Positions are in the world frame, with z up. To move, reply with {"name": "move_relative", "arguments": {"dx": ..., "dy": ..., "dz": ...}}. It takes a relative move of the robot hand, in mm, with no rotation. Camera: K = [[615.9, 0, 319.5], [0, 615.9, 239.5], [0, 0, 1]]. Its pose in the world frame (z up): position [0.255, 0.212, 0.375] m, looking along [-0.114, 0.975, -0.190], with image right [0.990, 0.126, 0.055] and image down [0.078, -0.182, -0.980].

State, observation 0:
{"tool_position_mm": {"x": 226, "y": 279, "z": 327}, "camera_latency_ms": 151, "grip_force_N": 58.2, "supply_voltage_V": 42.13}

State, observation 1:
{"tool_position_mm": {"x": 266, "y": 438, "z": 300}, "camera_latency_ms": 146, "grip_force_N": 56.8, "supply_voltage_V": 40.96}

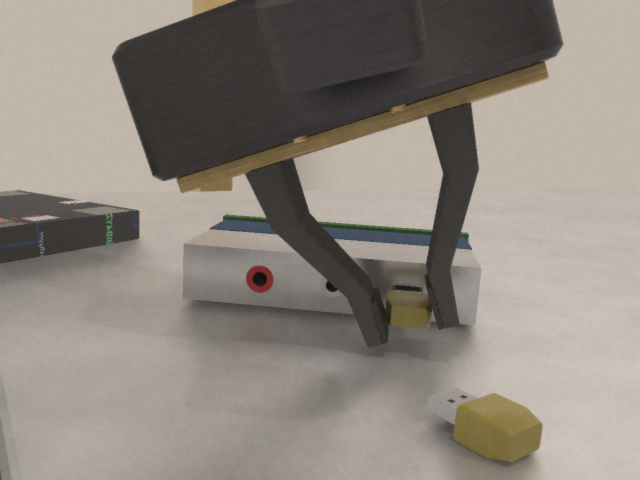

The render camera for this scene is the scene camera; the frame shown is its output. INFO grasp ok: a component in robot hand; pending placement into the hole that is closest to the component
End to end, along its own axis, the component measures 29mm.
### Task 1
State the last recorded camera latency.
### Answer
146 ms
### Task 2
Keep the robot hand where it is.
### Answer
{"name": "move_relative", "arguments": {"dx": 0, "dy": 0, "dz": 0}}
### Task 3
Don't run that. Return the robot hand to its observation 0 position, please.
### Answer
{"name": "move_relative", "arguments": {"dx": -40, "dy": -159, "dz": 27}}
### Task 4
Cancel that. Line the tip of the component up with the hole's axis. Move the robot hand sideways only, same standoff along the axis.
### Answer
{"name": "move_relative", "arguments": {"dx": 0, "dy": 0, "dz": 0}}
